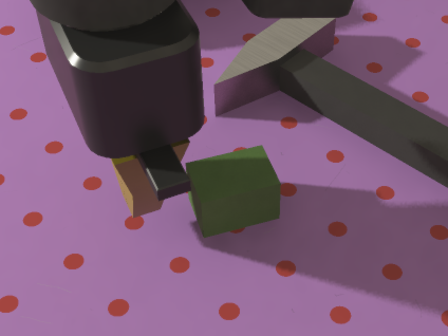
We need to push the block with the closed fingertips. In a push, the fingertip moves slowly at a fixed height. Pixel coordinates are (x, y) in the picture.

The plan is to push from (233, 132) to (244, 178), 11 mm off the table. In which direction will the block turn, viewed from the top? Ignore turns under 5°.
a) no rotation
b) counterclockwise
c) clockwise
c
